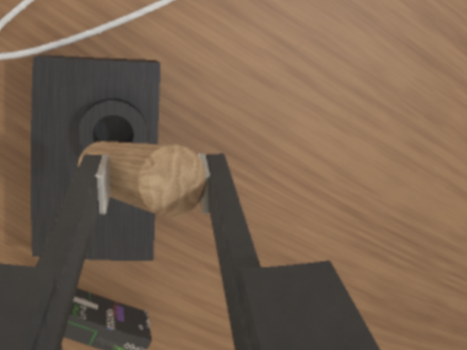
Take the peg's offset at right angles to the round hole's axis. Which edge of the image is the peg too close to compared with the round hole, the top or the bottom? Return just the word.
bottom
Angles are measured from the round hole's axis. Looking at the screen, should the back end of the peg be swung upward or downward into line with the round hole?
downward
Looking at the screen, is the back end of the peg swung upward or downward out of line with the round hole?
upward
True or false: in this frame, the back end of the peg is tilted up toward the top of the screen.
True
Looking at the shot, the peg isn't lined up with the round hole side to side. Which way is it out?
Left
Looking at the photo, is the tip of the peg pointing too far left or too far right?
It's pointing too far left.
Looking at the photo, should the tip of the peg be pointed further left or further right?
It should be pointed further right.
